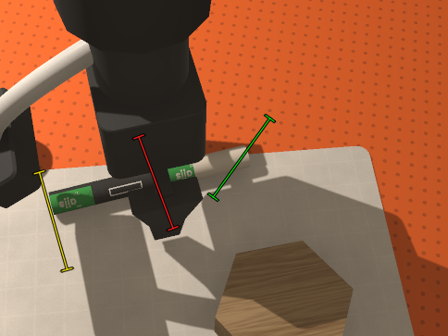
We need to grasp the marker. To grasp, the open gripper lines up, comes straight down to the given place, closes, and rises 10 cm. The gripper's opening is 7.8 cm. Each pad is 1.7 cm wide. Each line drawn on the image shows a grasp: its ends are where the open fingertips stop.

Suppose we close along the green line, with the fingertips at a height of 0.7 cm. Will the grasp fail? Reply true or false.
true
